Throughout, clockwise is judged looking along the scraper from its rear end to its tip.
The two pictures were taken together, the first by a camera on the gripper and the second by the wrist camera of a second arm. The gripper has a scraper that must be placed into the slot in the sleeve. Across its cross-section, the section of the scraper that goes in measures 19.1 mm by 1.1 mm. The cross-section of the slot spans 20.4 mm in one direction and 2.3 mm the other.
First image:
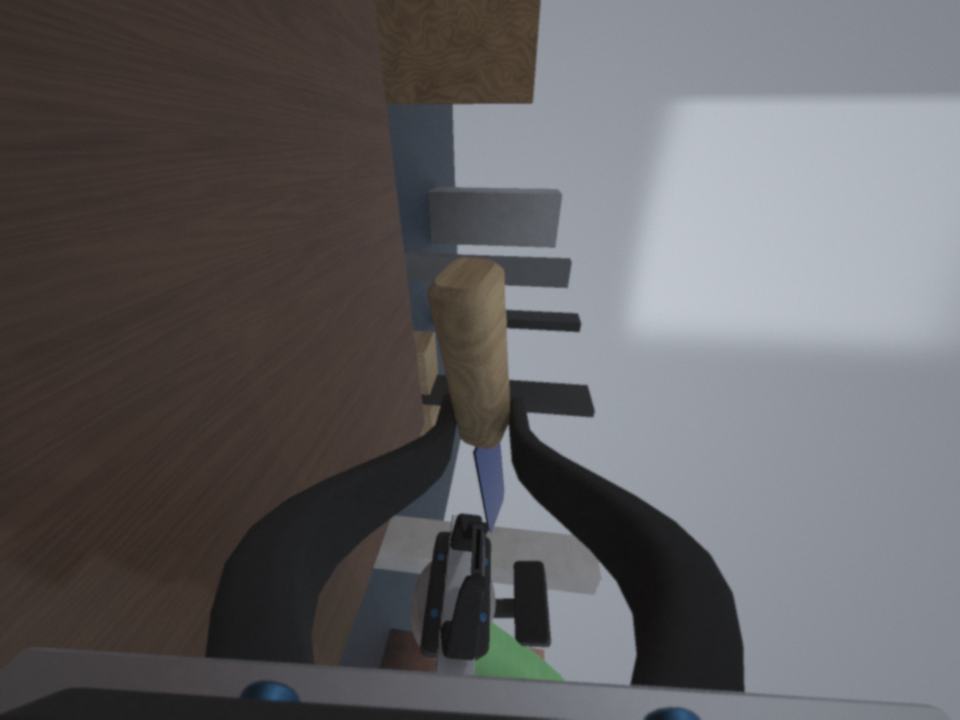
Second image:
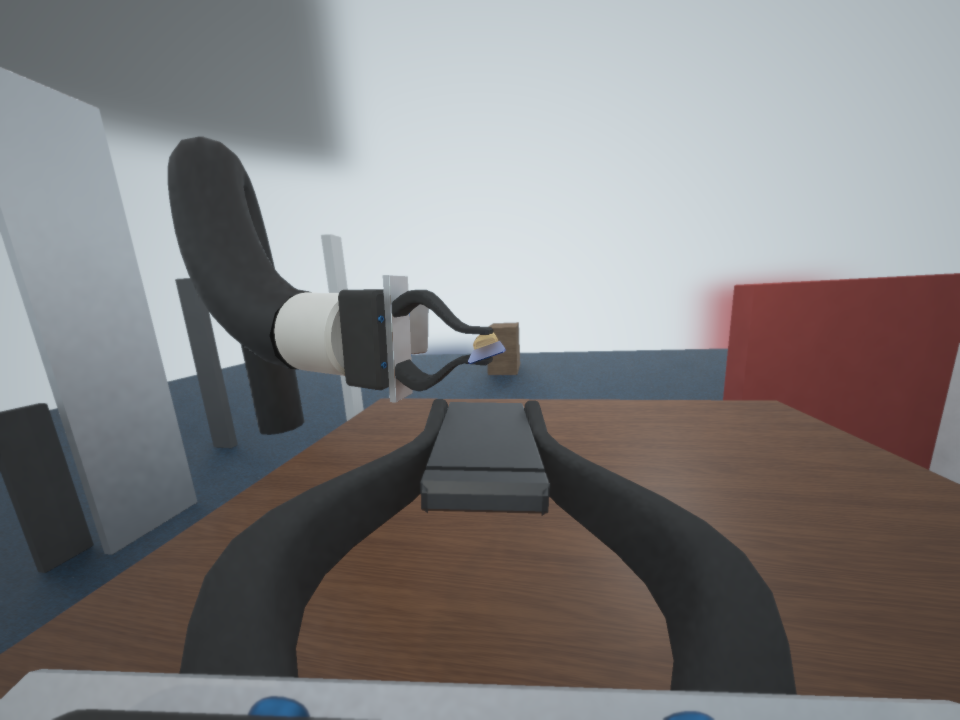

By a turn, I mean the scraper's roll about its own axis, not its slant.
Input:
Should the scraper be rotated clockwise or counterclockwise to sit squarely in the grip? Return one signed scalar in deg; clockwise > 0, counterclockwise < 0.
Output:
-20
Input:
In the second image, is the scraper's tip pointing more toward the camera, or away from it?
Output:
toward
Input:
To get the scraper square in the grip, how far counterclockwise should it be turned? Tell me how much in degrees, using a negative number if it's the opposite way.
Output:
20
